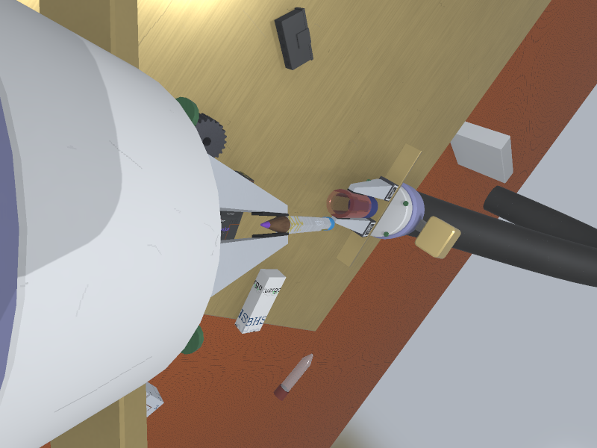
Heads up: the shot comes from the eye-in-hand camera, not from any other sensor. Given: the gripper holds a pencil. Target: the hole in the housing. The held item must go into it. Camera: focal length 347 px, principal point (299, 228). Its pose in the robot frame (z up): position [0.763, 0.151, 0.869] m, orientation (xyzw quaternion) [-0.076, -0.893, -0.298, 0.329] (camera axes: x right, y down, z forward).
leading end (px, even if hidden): (328, 223)
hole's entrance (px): (339, 203)
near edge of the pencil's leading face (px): (333, 223)
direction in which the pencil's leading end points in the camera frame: [0.30, -0.02, 0.95]
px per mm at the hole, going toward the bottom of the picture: 1.4
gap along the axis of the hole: 3.3 mm
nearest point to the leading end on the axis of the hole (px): (338, 203)
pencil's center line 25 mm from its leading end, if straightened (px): (313, 224)
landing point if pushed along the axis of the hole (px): (330, 223)
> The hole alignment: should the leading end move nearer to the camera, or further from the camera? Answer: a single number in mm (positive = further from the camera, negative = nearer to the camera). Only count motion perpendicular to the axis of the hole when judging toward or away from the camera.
-6.5
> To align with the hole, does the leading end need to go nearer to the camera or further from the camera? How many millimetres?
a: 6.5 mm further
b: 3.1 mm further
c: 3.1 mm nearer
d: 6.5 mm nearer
d
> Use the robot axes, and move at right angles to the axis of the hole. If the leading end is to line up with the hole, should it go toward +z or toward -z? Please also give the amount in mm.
0.5 mm -z
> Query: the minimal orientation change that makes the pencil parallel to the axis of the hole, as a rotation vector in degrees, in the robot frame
[3, 7, 5]
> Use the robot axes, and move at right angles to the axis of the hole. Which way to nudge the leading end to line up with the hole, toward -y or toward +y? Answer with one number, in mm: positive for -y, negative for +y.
+13.8
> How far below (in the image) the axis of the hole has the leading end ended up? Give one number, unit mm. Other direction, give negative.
+14.3
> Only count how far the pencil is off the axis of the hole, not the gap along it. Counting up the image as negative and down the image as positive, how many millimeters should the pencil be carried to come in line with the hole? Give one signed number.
-14.3 mm
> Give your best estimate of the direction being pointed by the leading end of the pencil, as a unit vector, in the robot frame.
[-0.76, 0.52, -0.39]
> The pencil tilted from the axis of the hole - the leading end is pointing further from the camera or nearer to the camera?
further
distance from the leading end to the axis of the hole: 15.7 mm
